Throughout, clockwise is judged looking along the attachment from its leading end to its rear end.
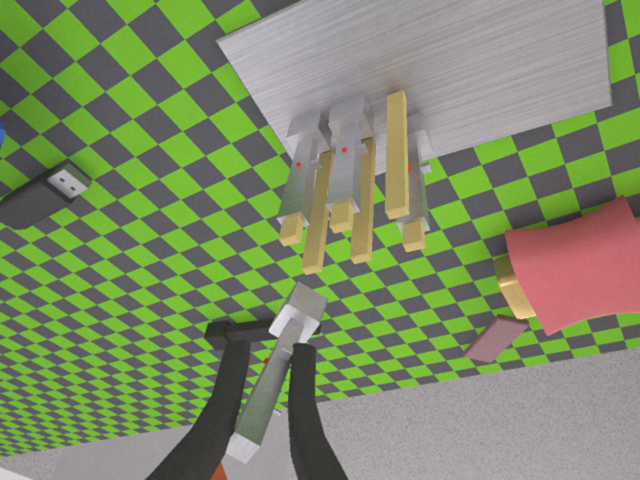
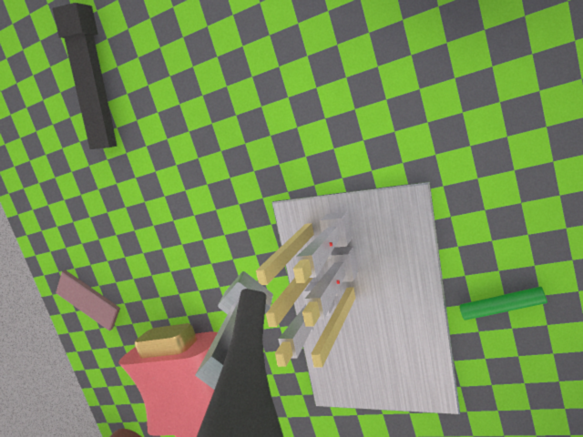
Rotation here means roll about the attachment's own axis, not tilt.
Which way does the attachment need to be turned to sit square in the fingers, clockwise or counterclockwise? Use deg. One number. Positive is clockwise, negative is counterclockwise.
25
